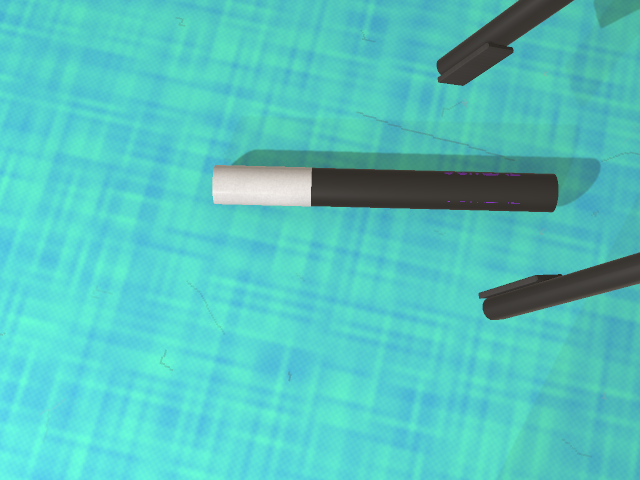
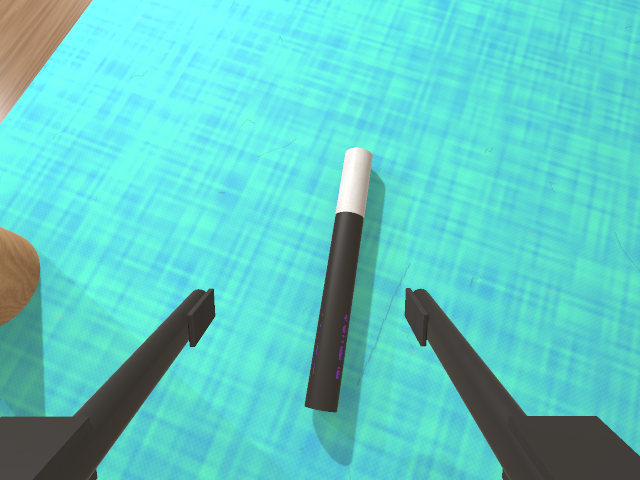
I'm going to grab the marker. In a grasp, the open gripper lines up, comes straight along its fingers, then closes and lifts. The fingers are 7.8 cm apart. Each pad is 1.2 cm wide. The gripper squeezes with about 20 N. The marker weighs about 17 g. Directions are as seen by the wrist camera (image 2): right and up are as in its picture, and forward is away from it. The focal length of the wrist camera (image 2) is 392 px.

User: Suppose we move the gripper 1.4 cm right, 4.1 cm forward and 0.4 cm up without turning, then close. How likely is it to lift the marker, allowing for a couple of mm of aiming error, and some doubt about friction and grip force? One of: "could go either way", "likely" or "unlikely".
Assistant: could go either way

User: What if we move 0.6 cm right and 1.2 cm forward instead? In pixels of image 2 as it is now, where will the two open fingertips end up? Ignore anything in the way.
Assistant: [236, 297] and [412, 297]

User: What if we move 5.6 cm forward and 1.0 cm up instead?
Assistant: [241, 269] and [383, 268]

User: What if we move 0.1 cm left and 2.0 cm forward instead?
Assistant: [224, 295] and [393, 295]

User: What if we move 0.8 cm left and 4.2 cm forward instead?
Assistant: [220, 289] and [371, 289]

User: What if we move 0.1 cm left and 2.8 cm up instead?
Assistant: [212, 233] and [402, 232]

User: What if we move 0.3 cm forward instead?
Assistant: [216, 301] and [403, 300]

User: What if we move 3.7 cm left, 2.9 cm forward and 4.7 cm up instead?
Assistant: [154, 195] and [315, 195]
